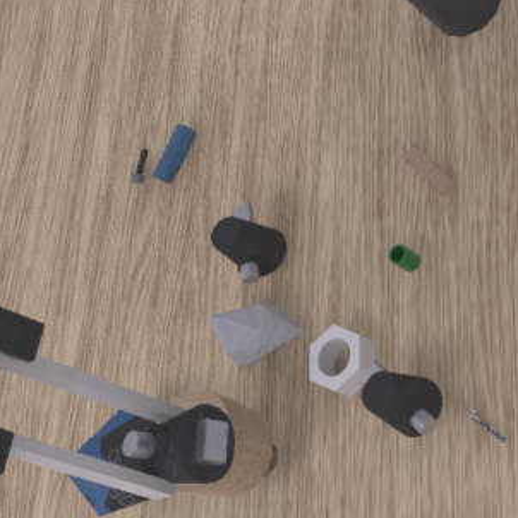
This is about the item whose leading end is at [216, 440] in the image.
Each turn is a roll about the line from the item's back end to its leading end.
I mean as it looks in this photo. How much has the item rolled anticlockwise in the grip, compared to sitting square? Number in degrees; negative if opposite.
8
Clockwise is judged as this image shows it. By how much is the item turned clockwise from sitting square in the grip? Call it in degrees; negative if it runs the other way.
-8
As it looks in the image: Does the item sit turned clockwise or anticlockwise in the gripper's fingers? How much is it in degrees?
8 degrees anticlockwise
